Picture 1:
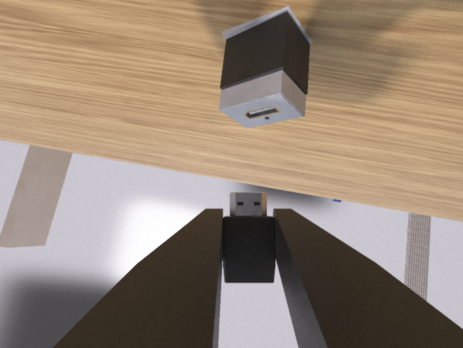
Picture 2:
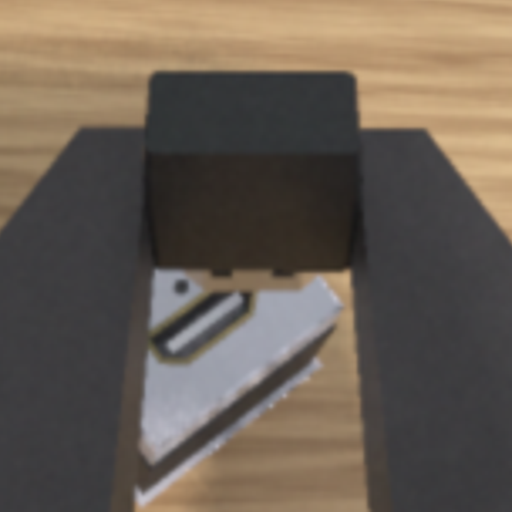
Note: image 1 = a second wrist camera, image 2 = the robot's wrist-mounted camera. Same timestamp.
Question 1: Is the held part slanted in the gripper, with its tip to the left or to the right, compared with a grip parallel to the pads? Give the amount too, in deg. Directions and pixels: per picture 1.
0°

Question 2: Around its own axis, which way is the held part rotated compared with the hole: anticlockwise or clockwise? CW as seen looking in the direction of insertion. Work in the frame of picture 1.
clockwise

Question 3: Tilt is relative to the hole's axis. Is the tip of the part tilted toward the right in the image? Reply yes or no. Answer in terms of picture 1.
no

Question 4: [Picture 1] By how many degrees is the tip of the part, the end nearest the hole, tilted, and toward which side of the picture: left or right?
6° to the left

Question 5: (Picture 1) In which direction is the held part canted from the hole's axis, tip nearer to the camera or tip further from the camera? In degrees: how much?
9° nearer

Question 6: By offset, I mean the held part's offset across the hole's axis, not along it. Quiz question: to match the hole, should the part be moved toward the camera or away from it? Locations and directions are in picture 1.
Away from it
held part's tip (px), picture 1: (248, 192)
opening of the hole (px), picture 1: (260, 112)
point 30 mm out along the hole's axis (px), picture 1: (254, 181)
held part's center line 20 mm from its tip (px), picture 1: (248, 246)
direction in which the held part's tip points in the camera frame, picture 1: [0.00, -0.99, 0.10]
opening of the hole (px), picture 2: (205, 320)
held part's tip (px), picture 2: (252, 271)
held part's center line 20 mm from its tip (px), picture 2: (252, 180)
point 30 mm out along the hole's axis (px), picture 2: (227, 255)
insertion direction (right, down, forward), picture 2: [-0.11, 0.45, 0.89]
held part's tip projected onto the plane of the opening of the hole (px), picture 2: (222, 345)
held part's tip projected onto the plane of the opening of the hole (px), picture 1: (256, 108)

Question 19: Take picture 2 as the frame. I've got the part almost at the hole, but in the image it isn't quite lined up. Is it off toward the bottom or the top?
bottom

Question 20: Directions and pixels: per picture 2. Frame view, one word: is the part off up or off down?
down

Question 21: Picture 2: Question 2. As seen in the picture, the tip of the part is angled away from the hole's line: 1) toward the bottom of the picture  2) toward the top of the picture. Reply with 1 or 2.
1

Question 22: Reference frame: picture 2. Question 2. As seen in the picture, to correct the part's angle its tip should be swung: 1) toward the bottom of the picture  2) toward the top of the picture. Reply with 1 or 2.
2
